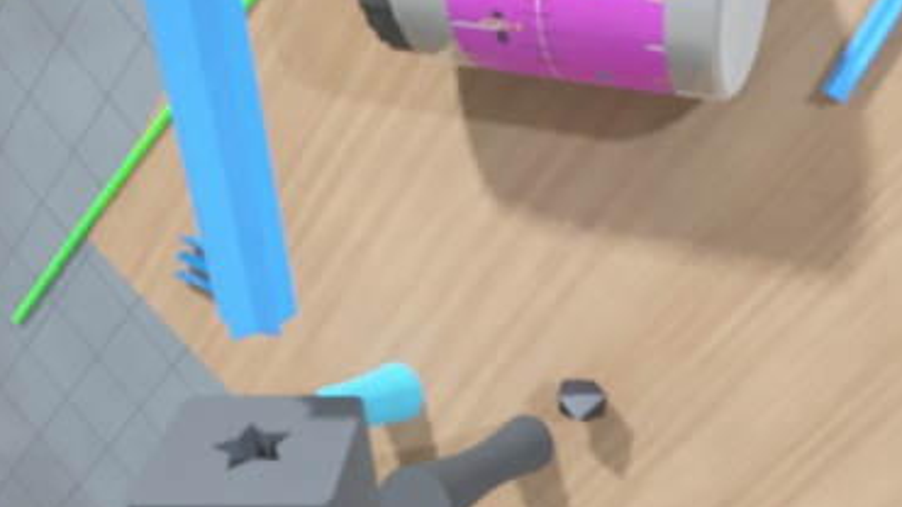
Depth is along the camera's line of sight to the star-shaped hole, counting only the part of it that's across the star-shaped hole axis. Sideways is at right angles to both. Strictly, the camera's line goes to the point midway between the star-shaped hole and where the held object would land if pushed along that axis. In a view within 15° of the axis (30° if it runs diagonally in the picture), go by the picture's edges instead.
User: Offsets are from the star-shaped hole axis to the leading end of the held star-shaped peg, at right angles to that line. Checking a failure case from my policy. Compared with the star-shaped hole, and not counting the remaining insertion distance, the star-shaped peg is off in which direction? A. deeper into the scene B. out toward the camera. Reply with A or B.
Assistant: A
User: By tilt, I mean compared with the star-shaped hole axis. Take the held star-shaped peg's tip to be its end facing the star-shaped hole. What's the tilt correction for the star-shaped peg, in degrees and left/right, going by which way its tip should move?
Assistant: 2° right
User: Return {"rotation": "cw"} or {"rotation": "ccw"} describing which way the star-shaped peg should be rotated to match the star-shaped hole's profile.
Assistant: {"rotation": "ccw"}
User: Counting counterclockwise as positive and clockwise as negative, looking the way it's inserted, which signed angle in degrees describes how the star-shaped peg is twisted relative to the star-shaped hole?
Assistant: -5°
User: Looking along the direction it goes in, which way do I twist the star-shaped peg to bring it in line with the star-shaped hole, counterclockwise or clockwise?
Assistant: Twist it 5° counterclockwise.
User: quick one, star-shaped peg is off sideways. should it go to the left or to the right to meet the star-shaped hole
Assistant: to the left
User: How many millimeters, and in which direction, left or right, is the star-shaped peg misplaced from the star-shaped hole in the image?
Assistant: 3.7 mm, right
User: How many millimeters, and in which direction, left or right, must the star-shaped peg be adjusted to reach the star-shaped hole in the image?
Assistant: 3.7 mm, left
